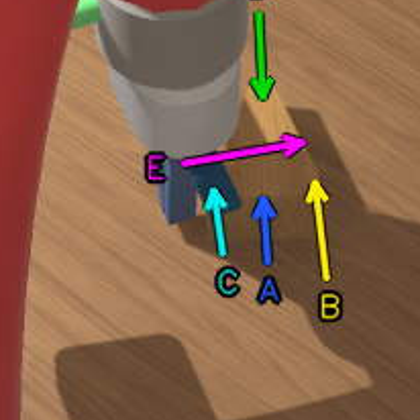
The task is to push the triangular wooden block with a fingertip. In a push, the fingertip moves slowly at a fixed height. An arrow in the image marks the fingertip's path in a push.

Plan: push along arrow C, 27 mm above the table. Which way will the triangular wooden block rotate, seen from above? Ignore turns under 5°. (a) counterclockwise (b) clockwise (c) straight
b

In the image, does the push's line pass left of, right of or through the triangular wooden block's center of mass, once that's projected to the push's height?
Left of it

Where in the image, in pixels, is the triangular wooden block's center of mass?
(263, 170)

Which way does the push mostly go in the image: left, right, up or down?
up

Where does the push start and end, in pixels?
From (222, 253) to (213, 190)
